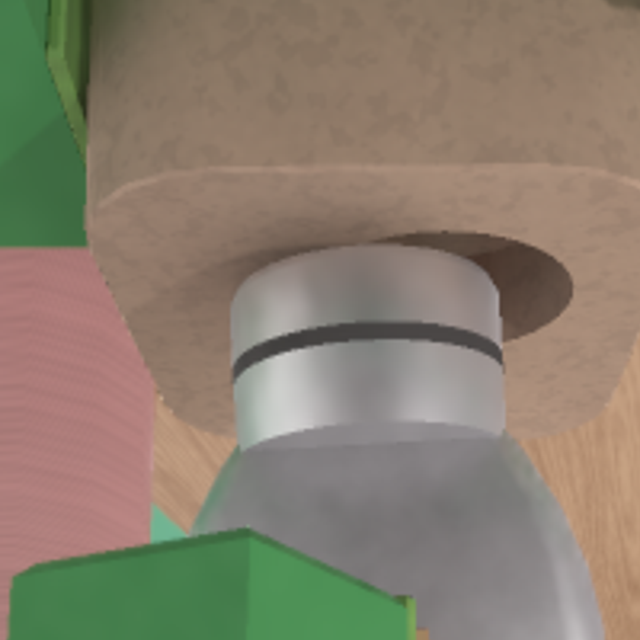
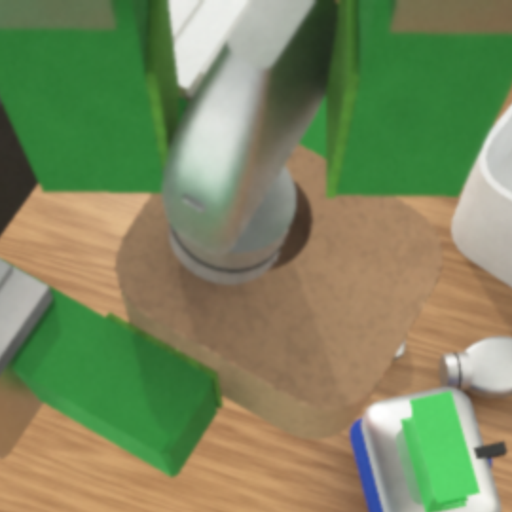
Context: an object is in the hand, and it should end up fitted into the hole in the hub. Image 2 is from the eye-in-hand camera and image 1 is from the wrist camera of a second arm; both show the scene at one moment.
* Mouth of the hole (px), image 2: (255, 217)
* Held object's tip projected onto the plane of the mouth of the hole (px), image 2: (224, 236)
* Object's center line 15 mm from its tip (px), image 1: (377, 551)
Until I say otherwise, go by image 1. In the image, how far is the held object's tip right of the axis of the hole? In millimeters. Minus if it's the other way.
-4.5
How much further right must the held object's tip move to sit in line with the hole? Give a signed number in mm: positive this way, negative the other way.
4.5
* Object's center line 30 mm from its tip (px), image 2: (261, 76)
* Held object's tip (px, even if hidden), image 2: (225, 232)
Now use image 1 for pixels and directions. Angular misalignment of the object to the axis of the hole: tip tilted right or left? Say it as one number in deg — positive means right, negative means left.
-3
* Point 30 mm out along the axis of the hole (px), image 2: (271, 56)
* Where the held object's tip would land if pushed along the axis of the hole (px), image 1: (364, 280)
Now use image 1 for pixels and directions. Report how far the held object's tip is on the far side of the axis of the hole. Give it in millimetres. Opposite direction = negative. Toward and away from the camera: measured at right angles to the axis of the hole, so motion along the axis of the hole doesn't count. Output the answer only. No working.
-2.2
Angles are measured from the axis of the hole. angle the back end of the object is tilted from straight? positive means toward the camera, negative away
-5°
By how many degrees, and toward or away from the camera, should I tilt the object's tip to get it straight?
5 degrees, away from the camera.
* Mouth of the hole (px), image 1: (440, 297)
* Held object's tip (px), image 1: (363, 296)
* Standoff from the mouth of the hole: 0.9 mm
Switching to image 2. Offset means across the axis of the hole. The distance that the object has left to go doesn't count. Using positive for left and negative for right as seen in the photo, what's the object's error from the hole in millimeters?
+4.0 mm
